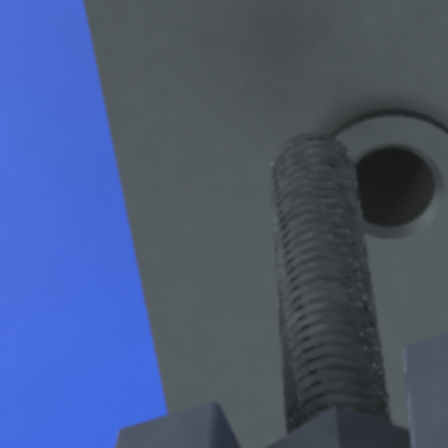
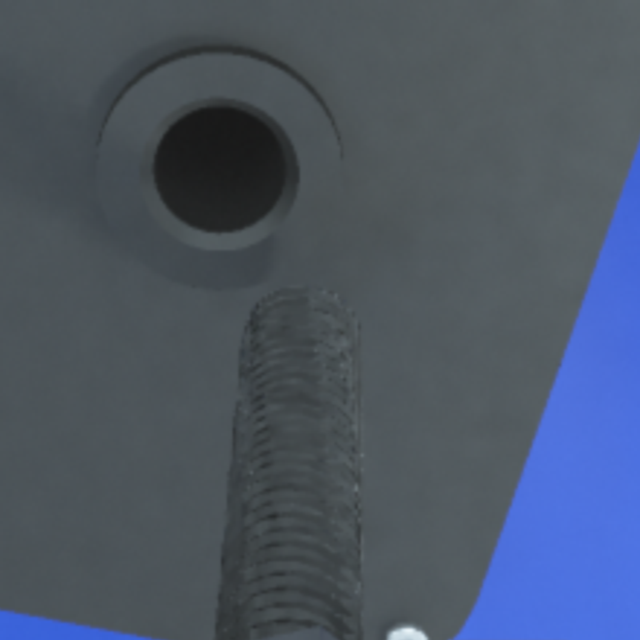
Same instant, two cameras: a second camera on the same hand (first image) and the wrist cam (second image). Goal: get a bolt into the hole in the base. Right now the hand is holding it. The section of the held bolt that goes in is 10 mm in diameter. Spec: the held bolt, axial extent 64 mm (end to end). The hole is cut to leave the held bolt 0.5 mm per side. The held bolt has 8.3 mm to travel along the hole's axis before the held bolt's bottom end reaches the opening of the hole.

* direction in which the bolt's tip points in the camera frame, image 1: [-0.06, -0.64, 0.77]
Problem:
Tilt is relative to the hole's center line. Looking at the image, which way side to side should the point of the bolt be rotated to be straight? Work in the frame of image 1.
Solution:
Right
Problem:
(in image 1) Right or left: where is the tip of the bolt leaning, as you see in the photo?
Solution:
left
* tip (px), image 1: x=312, y=169
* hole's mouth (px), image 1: x=391, y=192
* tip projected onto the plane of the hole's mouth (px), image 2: x=300, y=292
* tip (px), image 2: x=301, y=337
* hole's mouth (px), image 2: x=219, y=176
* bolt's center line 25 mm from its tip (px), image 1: x=324, y=287
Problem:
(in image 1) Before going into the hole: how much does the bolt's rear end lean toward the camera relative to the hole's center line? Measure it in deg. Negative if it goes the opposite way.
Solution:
-1
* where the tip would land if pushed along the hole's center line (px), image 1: x=311, y=136
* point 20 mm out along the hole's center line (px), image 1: x=400, y=279
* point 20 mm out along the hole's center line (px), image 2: x=215, y=283
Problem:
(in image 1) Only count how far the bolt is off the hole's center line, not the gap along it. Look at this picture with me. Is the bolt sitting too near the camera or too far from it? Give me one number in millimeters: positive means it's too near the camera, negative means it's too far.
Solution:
+8.3 mm
